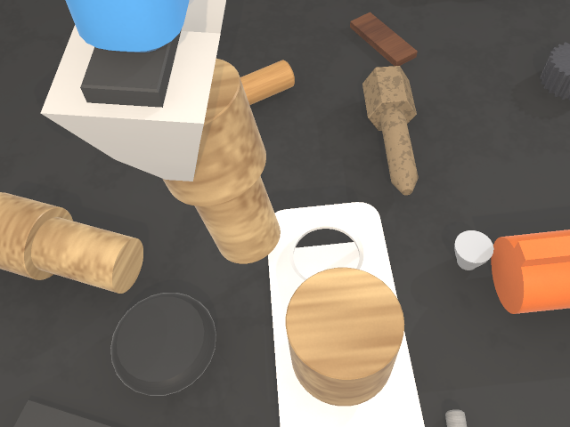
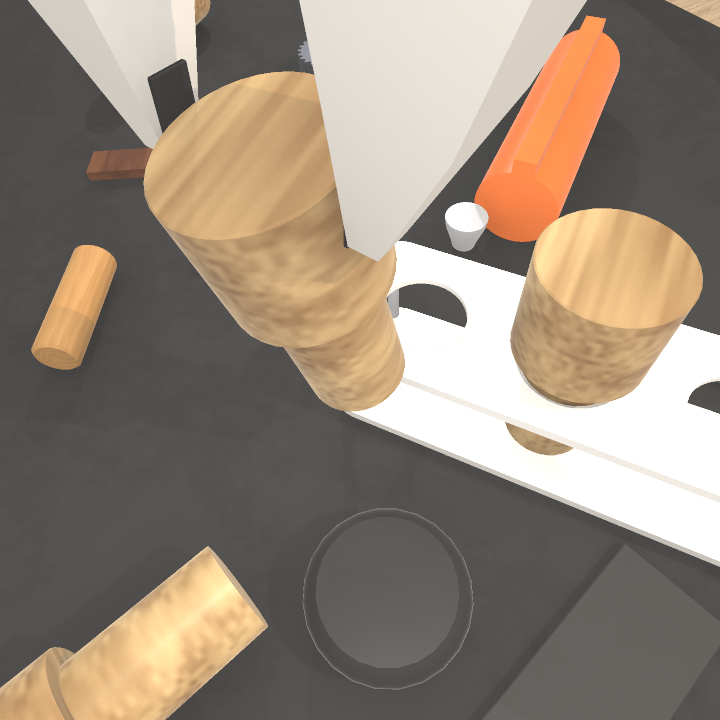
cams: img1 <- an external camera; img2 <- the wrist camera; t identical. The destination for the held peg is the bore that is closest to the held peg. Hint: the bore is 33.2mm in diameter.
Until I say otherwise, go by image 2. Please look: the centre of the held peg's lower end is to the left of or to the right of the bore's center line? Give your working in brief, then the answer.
Leading end at (356, 366), bore at (422, 310)
Gap along the axis ≈ 9.9 mm
Pushed straight in, it lands at (358, 382)
Its miss has a component of 65.1 px to the left
Scale that way ≈ 2.85 px/mm
Offset = 65.1 / 2.85 = 22.8 mm
Answer: Left
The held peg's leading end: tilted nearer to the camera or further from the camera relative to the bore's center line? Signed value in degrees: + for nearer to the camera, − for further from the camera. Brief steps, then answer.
Leading end at (356, 366)
50 mm back along its center line: (311, 274)
If it were straight, that would be at (344, 257)
The difference has a component of 13.0 px nearer to the camera
At about 2.99 px/mm, that's 13.0 / 2.99 = 4.3 mm
Its back end leans asin(4.3 / 50) = 5° that way, so its leading end points further from the camera
Answer: -5
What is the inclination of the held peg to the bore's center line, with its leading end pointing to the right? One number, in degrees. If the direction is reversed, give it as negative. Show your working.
Leading end at (356, 366)
50 mm back along its center line: (311, 274)
If it were straight, that would be at (344, 257)
The difference has a component of 32.6 px to the left
At about 3.99 px/mm, that's 32.6 / 3.99 = 8.2 mm
Its back end leans asin(8.2 / 50) = 9° that way, so its leading end points to the right
Answer: 9
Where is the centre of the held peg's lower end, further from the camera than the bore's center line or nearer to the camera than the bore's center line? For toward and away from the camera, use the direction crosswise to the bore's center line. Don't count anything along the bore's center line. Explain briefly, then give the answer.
Image 2: leading end at (356, 366), bore at (422, 310)
Image 1: leading end at (248, 236), bore at (326, 252)
Let g be the gap along the axis, d the offset away from image 2's camera, and s the offset to the right in image 2
s ≈ -22.9 mm
In image 2 it looks -19.0 mm out along the axis: 0.62 g + 0.78 d + 0.07 s = -19.0
In image 1 it looks -37.8 mm across the axis (right is positive): 0.85 d + 0.53 s = -37.8
Solving: g = 9.9 mm, d = -30.2 mm
Answer: Nearer
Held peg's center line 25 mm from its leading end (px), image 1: (234, 204)
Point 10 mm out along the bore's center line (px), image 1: (326, 242)
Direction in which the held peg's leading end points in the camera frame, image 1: [0.22, 0.62, 0.76]
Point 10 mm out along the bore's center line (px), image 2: (423, 292)
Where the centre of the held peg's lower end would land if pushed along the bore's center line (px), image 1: (251, 246)
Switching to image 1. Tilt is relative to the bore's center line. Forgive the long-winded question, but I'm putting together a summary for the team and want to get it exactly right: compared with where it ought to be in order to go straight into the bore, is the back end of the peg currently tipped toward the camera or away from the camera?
Away
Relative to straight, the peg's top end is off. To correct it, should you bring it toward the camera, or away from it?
toward
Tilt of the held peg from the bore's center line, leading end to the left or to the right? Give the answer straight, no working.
Right
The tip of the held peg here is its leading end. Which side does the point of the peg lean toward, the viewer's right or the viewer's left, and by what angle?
The viewer's right, 8°
